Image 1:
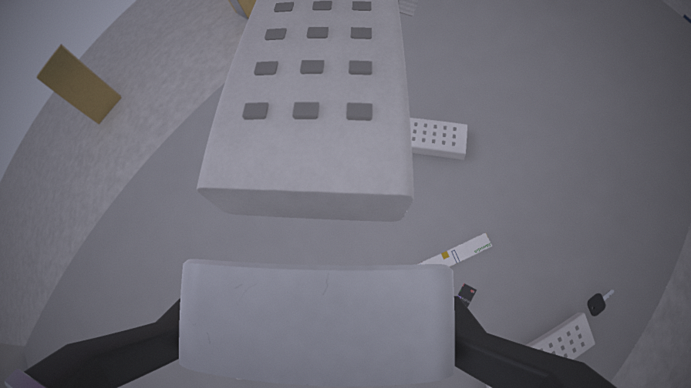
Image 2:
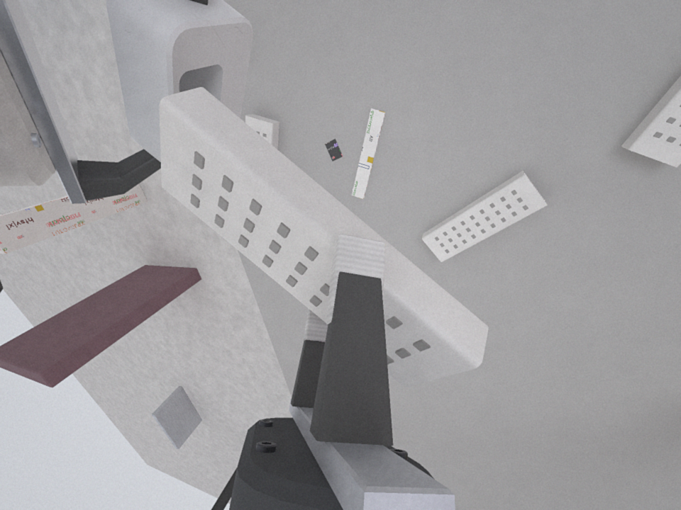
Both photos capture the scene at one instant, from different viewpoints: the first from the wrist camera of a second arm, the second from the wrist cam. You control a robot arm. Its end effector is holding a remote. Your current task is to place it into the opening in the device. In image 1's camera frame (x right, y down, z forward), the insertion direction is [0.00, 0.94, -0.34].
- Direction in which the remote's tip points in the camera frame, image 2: [-0.77, -0.64, -0.02]
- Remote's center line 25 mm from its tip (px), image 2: (233, 185)
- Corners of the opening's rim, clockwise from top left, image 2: (178, 72), (223, 62), (215, 151), (181, 167)
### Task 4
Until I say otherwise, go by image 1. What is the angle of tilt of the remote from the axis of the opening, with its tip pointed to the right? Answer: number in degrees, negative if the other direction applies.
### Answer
-2
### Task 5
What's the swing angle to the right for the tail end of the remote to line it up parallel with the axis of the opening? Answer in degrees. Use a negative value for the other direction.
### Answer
-2
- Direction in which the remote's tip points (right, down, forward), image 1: [-0.04, 0.94, -0.34]
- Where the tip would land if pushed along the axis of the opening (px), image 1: (301, 260)
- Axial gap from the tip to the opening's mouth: 11 mm
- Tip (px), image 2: (181, 142)
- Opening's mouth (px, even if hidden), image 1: (330, 270)
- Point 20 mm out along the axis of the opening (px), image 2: (236, 147)
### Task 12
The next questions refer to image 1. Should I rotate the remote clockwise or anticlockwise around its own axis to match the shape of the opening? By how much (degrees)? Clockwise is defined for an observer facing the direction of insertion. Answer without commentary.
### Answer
1° anticlockwise
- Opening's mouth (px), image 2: (200, 119)
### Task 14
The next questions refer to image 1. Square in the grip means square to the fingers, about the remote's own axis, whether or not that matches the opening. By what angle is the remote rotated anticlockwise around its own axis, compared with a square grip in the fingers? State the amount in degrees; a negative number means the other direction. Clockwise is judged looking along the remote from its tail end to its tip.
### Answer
-17
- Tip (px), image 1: (304, 206)
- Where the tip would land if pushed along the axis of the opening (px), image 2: (159, 124)
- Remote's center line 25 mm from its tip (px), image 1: (314, 106)
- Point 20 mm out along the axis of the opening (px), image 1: (331, 197)
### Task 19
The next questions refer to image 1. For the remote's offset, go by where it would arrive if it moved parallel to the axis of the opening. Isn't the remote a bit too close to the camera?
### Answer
Yes
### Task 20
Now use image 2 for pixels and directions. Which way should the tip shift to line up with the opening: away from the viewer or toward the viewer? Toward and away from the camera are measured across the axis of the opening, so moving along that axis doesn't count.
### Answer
Away
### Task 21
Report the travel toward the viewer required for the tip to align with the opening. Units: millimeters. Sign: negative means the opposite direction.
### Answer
-17
